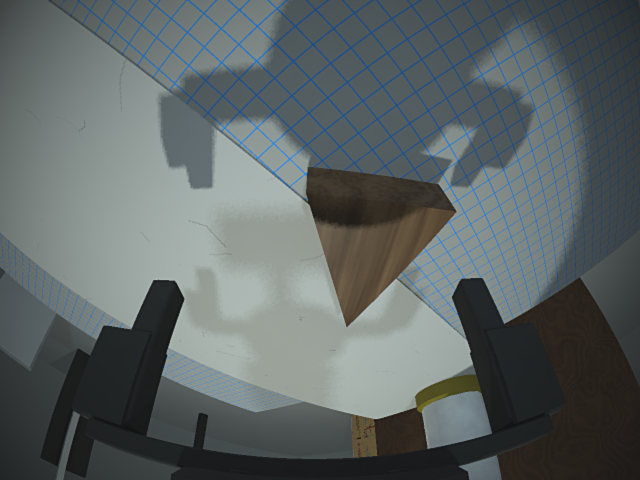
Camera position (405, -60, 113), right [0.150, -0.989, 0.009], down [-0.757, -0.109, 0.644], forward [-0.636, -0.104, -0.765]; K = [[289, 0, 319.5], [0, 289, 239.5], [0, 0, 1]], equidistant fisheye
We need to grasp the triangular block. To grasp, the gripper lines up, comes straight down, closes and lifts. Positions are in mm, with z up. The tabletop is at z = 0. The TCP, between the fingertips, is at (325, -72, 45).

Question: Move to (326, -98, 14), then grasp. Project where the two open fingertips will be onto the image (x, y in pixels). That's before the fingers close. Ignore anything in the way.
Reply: (256, 243) and (476, 241)

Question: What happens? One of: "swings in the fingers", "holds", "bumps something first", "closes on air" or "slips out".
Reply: holds

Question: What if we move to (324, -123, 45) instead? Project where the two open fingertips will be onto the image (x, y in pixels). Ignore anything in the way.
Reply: (309, 304) and (534, 290)
